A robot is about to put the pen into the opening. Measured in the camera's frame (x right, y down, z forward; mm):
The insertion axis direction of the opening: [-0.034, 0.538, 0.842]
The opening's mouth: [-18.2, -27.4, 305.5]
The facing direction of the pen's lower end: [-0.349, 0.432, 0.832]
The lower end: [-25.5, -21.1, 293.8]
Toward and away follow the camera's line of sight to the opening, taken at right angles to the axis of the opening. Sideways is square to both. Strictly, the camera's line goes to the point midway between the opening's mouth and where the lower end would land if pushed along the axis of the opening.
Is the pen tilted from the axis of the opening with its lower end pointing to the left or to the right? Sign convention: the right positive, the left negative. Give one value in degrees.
-18
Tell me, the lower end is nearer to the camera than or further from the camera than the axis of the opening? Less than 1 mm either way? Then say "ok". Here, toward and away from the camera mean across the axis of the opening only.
nearer
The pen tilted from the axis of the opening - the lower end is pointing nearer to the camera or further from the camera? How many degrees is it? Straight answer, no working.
further, 6°
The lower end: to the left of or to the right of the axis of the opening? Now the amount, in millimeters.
left, 8.4 mm
